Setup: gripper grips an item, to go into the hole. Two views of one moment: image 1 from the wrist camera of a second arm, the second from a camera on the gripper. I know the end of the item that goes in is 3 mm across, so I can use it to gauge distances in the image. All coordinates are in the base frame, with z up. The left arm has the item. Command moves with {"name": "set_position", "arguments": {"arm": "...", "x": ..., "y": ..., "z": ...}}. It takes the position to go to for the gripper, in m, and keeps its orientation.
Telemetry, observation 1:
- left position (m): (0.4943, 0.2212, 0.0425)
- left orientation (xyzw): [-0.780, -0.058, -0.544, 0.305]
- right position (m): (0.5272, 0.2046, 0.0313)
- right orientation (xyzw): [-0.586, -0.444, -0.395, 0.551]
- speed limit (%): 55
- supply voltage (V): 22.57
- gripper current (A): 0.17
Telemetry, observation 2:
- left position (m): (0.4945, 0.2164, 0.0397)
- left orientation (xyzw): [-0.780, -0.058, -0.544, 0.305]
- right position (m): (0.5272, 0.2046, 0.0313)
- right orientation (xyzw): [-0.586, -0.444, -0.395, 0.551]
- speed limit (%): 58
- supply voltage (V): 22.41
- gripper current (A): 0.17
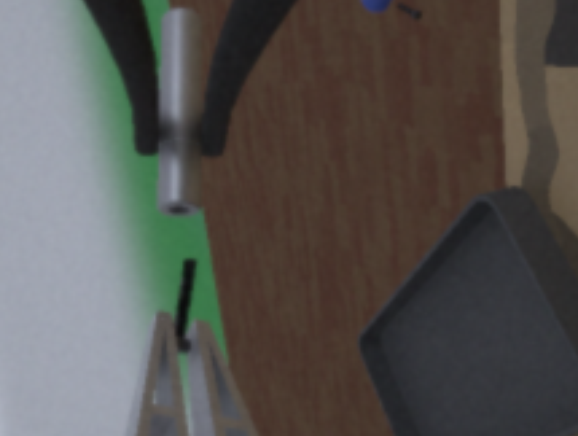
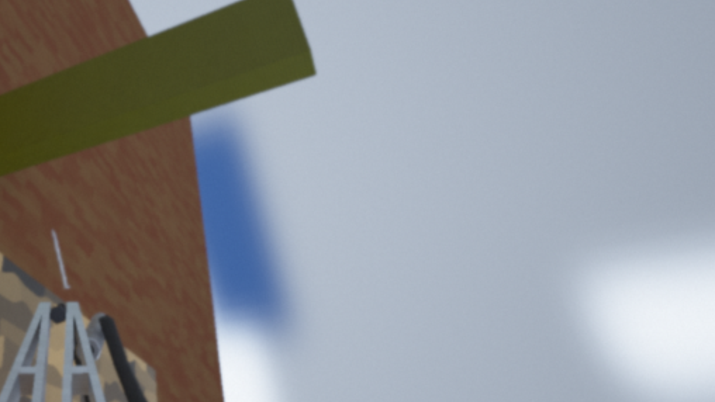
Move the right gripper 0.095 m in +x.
{"name": "set_position", "arguments": {"arm": "right", "x": 0.6222, "y": 0.2046, "z": 0.0313}}
